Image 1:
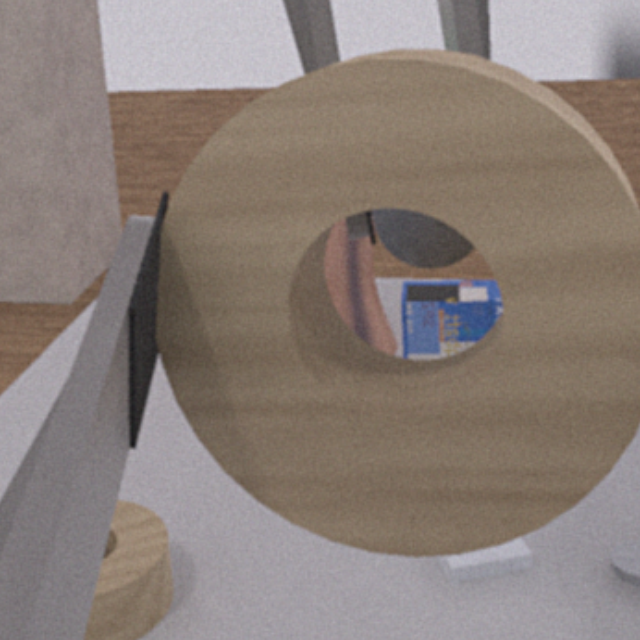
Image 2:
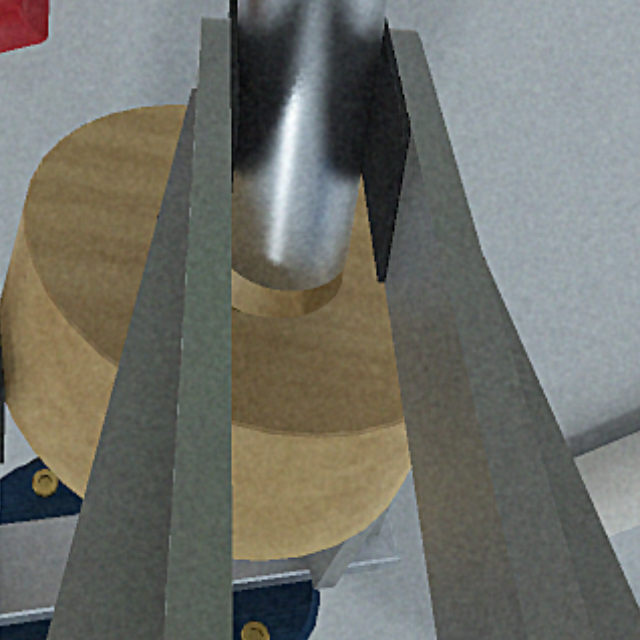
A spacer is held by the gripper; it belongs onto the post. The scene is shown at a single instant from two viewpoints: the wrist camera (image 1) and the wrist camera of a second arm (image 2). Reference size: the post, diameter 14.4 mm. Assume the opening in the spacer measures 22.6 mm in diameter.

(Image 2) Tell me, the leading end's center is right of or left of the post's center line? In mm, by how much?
3.7 mm left
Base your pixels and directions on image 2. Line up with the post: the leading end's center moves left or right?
right
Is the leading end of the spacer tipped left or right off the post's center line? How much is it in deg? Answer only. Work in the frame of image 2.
11° right
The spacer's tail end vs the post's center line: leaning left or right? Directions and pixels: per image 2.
left
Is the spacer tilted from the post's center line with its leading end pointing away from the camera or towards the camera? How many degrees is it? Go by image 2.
3° away
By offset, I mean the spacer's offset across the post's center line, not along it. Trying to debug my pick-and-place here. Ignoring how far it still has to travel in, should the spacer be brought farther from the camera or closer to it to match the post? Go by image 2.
Closer
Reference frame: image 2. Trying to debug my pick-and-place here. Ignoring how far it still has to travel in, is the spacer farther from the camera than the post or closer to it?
Farther
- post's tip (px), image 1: [430, 212]
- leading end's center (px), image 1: [416, 269]
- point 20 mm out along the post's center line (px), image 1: [448, 248]
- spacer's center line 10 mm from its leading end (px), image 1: [405, 290]
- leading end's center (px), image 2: [249, 244]
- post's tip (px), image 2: [283, 243]
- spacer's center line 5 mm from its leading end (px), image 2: [238, 276]
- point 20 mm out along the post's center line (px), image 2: [267, 370]
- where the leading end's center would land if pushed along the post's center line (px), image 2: [253, 208]
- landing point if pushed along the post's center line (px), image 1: [412, 259]
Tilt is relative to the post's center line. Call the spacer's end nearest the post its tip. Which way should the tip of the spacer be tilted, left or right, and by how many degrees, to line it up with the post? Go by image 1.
Left, 12 degrees
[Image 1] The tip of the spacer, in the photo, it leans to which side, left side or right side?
right
